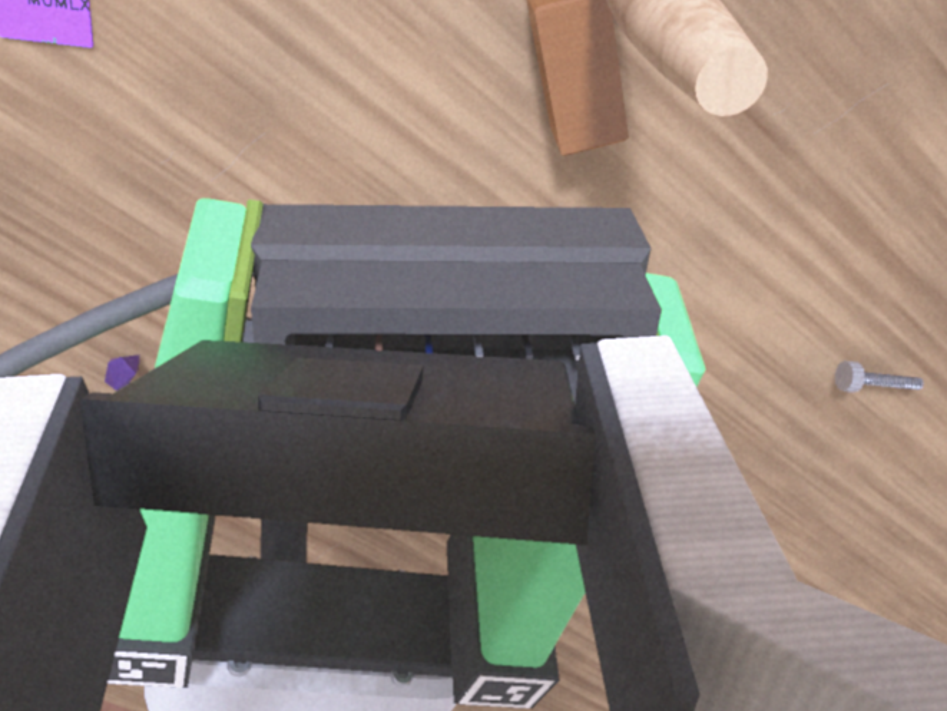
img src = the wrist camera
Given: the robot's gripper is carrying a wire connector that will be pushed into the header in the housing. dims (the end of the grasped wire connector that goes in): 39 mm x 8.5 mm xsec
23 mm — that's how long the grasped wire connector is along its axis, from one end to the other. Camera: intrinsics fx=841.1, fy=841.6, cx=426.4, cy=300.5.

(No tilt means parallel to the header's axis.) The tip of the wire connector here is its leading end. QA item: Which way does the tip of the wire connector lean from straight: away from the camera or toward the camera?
The tip leans 23° away from the camera.
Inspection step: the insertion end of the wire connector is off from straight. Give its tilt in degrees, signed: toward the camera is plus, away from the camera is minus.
-23°
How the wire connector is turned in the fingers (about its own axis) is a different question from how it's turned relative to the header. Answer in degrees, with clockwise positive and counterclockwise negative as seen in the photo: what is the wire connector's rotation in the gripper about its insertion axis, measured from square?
+6°
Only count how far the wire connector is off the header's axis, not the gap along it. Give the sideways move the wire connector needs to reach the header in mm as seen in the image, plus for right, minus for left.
+8.8 mm
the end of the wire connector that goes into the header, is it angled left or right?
right
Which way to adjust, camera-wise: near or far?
Far.
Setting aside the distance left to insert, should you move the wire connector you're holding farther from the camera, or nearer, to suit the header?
Farther
